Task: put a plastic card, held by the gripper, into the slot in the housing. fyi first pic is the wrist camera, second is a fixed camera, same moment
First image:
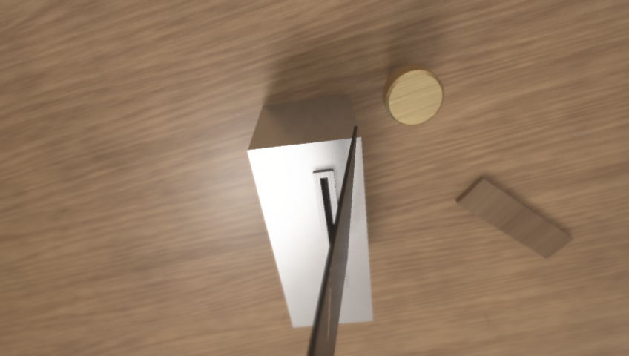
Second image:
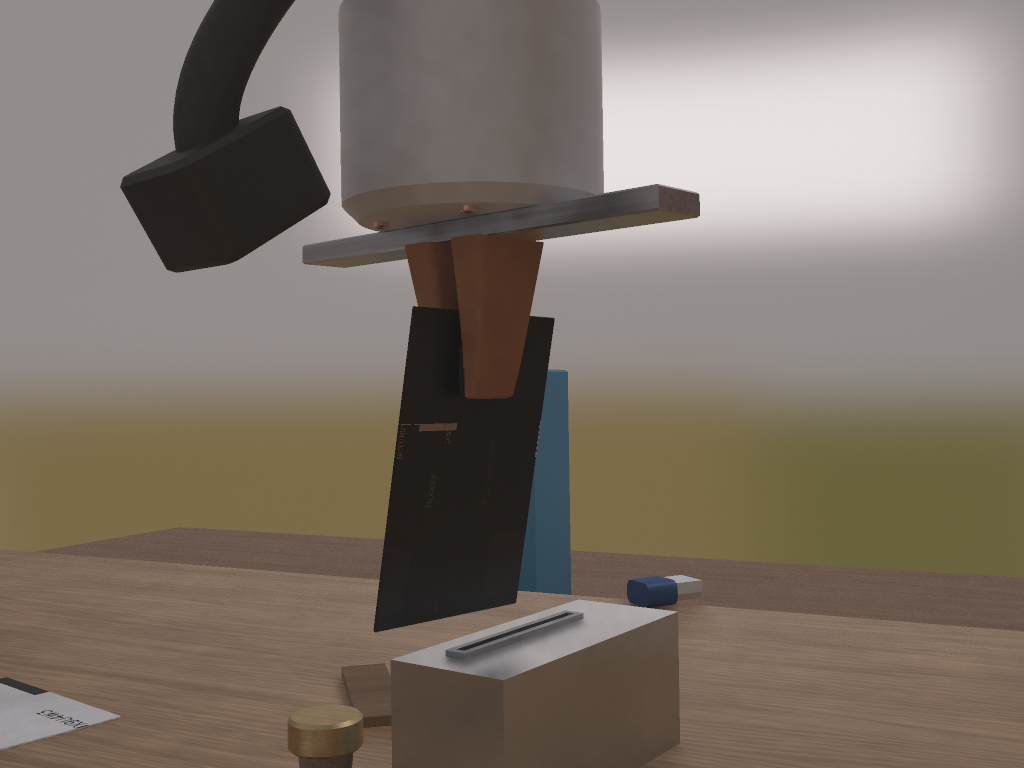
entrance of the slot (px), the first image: (331, 238)
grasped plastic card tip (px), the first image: (350, 200)
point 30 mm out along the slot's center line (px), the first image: (336, 303)
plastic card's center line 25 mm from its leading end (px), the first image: (341, 254)
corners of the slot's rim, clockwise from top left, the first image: (319, 178), (327, 177), (341, 287), (335, 288)
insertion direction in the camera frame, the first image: [0.00, -0.53, 0.85]
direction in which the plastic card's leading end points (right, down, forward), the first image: [0.18, -0.53, 0.83]
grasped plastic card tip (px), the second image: (449, 616)
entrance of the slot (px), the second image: (519, 630)
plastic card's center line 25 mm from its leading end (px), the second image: (460, 530)
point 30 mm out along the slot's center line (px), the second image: (517, 527)
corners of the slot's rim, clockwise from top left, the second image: (456, 649), (567, 612), (574, 613), (463, 650)
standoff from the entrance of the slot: 7.1 mm
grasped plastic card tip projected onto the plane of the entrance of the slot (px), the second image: (449, 642)
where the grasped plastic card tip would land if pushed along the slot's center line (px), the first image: (348, 188)

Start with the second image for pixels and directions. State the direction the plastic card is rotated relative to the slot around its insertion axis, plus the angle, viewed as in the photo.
clockwise, 7°

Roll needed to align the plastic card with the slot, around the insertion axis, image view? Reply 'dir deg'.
ccw 7

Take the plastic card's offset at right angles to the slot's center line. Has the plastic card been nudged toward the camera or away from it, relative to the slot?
Toward it

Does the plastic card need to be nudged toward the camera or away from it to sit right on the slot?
Away from it

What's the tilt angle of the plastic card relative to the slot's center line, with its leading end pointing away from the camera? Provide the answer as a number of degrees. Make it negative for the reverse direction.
7

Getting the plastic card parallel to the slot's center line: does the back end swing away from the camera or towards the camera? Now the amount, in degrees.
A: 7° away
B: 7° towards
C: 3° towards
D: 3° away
A
